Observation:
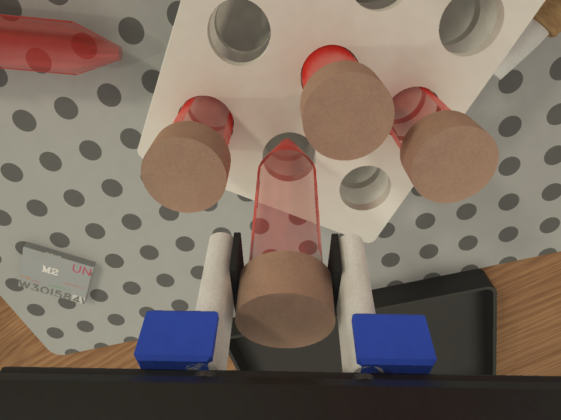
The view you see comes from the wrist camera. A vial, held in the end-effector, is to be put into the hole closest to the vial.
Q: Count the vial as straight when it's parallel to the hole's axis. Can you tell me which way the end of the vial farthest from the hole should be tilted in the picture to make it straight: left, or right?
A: Right

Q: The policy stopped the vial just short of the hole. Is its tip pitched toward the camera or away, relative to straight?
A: Its tip is pitched toward the camera.

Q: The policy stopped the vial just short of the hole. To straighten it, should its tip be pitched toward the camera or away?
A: Its tip should be pitched away from the camera.

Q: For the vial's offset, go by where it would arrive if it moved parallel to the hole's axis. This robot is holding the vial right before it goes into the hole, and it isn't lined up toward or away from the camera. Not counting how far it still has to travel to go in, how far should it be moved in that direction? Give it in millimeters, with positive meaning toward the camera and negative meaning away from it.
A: -7.7 mm
